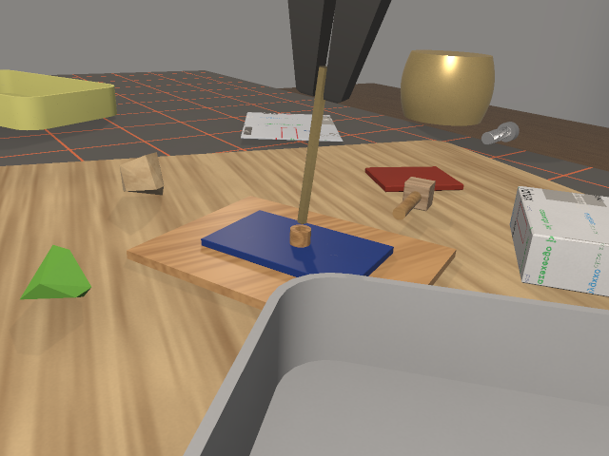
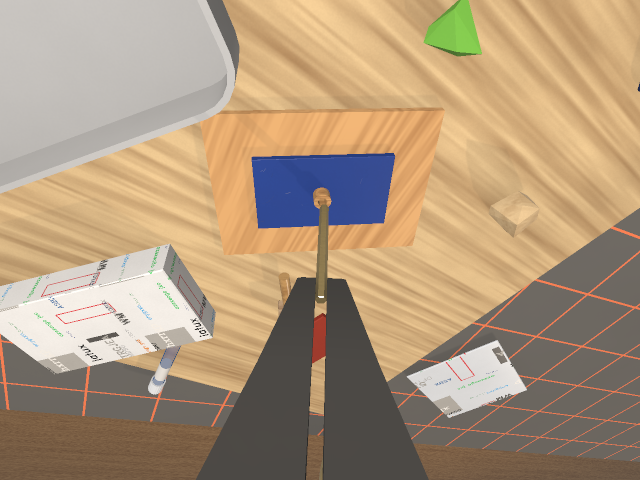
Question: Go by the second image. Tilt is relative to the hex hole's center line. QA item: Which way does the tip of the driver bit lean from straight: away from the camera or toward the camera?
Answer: The tip leans 4.3° away from the camera.
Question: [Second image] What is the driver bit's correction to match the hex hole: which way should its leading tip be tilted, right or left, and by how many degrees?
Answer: Left, 6.8 degrees
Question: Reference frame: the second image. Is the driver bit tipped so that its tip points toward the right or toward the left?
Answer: Its tip points toward the right.
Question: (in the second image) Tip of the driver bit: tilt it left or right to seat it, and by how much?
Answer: Left by 6.8°
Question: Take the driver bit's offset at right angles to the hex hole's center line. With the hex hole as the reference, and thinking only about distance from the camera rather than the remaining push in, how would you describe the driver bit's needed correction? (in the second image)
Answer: Closer to the camera
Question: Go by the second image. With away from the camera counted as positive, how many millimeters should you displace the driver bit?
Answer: -2 mm
